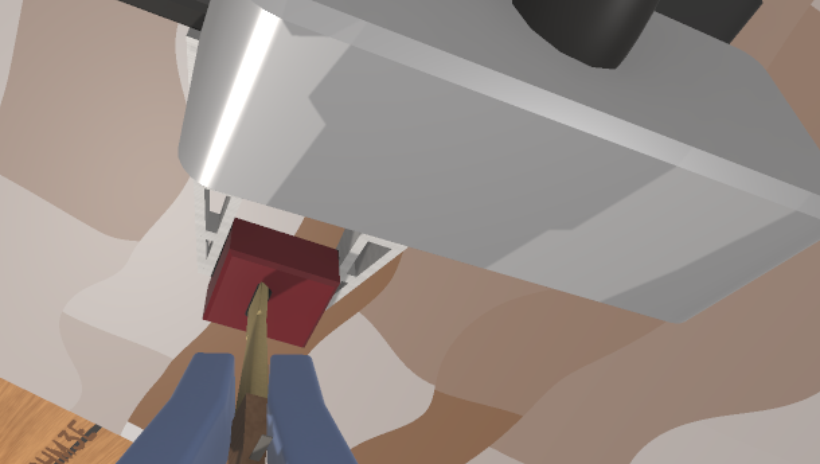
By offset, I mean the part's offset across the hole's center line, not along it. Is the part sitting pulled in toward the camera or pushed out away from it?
Pulled in toward the camera, 2.4 mm.
